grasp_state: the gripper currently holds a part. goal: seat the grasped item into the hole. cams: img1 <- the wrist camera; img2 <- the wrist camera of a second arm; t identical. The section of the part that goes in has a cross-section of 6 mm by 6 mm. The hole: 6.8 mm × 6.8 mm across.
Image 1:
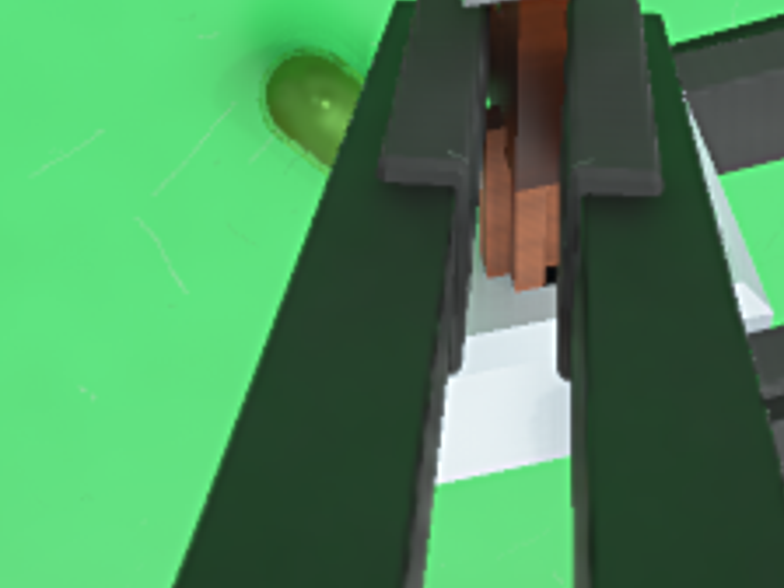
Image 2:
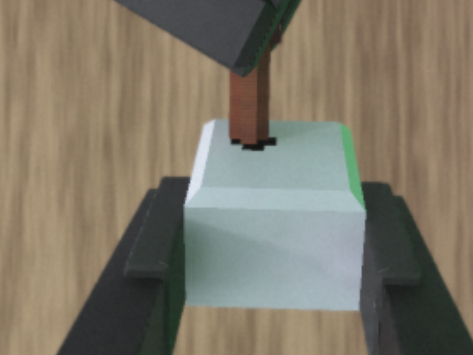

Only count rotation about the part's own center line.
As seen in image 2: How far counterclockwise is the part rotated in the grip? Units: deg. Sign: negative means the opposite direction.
17
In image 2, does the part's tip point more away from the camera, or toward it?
away
